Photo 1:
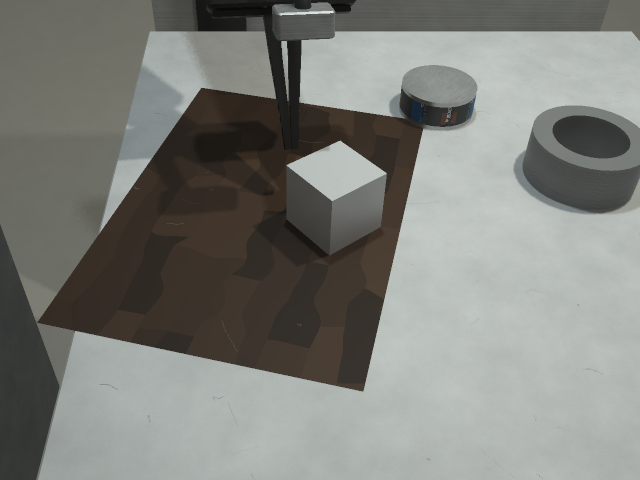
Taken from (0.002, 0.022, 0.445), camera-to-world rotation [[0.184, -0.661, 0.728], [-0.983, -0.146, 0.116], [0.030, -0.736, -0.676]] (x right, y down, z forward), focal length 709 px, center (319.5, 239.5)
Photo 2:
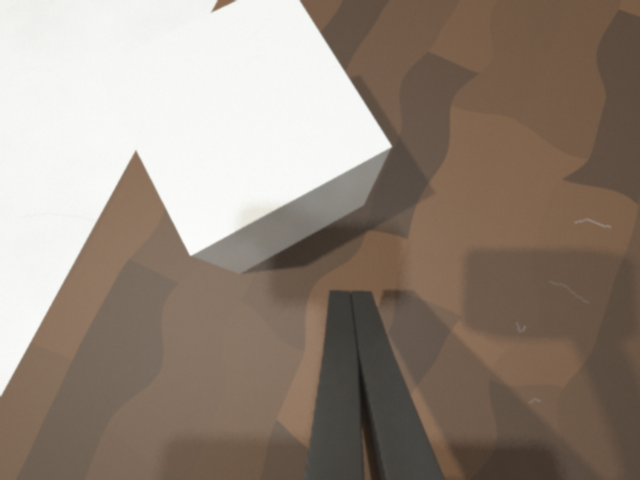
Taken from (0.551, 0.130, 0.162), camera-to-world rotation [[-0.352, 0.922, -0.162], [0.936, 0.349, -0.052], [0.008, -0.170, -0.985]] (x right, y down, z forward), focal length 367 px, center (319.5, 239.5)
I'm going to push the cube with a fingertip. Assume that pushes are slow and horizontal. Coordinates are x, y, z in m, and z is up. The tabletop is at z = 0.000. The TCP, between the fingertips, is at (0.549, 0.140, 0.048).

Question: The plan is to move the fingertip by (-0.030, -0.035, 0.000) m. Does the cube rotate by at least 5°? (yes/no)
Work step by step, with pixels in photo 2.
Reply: The push goes from (349, 307) to (279, 179).
In photo 2, it goes mostly up.
The center of mass is at (258, 151). Projected to the push's height, it's at (250, 131).
The push's line passes through the center of mass.
Pushing up, through the center of mass, slides it with almost no turn.
Answer: no
